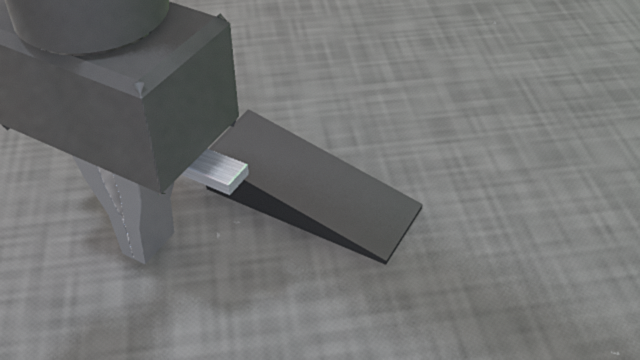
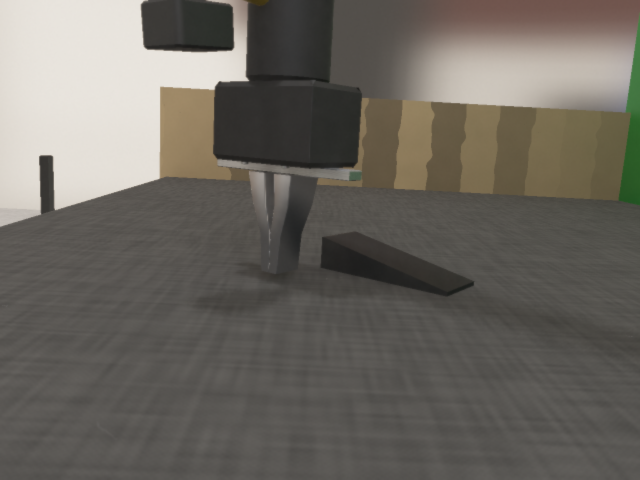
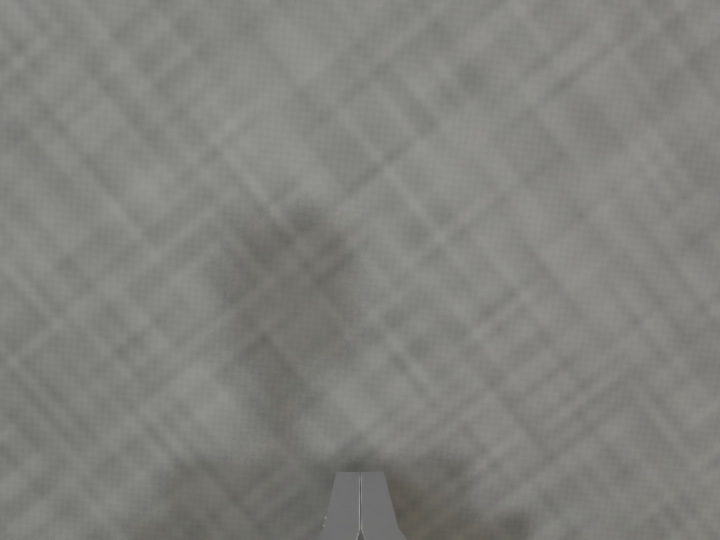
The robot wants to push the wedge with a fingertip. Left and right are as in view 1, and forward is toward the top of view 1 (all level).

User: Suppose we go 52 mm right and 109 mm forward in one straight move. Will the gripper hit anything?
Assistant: Yes.
